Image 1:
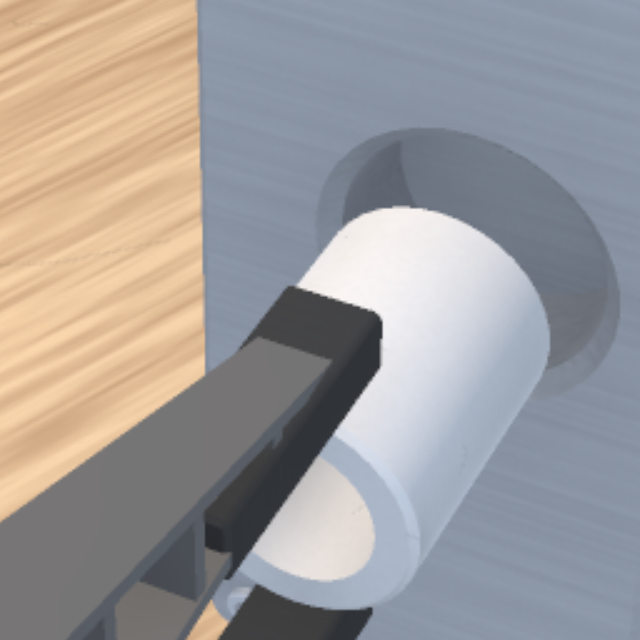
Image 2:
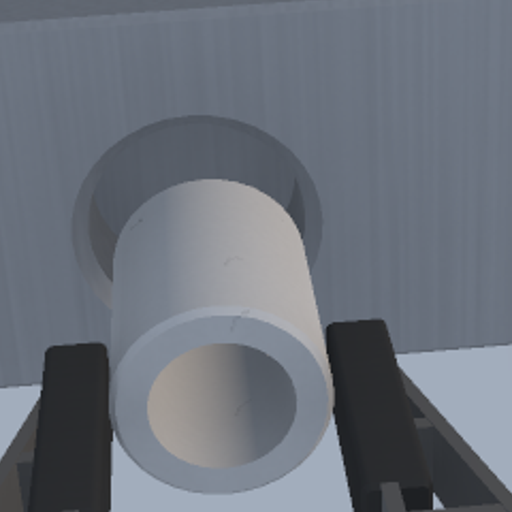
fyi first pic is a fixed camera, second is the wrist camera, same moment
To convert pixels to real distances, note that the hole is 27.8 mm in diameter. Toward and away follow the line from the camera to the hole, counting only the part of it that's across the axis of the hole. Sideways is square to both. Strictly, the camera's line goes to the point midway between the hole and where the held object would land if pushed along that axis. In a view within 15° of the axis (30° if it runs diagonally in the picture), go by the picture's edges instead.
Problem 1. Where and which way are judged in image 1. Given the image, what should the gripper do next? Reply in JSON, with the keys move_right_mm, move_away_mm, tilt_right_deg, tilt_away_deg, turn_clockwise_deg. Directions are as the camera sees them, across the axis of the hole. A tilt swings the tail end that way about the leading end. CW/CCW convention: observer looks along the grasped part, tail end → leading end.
{"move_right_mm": 0.0, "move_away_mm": 1.2, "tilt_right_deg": 0, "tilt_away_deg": 0, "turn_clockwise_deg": 0}
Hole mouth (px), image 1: [464, 269]
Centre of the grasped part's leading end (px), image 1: [434, 312]
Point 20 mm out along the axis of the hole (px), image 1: [377, 393]
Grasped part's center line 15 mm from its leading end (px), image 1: [366, 408]
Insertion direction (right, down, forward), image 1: [0.44, -0.58, 0.68]
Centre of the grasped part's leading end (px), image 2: [209, 265]
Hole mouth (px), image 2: [197, 230]
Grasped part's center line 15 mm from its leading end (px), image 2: [215, 330]
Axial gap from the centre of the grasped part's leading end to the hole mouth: 8 mm
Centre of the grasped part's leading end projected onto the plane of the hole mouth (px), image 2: [206, 233]
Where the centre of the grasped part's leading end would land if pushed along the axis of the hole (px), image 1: [469, 261]
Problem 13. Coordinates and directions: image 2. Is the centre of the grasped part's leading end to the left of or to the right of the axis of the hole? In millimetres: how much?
1 mm right
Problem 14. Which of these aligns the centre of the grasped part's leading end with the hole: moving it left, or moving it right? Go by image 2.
Left
